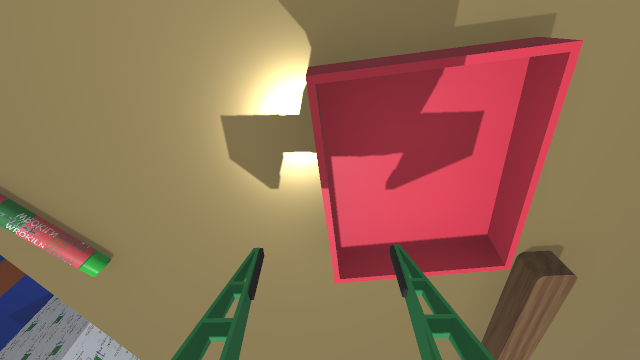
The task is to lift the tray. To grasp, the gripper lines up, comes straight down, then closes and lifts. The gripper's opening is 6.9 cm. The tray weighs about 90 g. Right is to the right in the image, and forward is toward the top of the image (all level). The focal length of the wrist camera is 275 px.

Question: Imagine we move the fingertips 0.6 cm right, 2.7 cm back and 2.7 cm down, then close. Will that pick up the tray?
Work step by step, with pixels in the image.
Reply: Open fingertips: (284, 252) and (385, 250)
Their height above the table: 2.1 cm
Way in: clear.
The fingers overlap it by 0.7 cm from their tips.
Width at the pads: 0.3 cm
Once gripped, the pads press on it head-on.
Weight: about 90 g
Center of mass: (417, 175), 7.4 cm horizontally from the middle of where it's gripped
The pads can hold that.
Answer: Yes

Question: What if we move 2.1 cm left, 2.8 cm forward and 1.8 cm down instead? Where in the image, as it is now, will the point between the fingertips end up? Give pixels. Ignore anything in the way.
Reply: (288, 189)

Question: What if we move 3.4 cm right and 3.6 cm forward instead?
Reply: (397, 195)

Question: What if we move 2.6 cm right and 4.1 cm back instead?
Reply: (366, 298)

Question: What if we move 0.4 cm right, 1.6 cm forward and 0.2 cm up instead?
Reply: (335, 229)

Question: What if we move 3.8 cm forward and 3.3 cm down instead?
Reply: (326, 162)

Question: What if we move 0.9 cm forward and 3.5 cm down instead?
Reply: (325, 199)

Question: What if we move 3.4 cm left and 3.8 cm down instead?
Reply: (274, 208)

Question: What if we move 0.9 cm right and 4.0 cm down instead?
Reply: (338, 207)
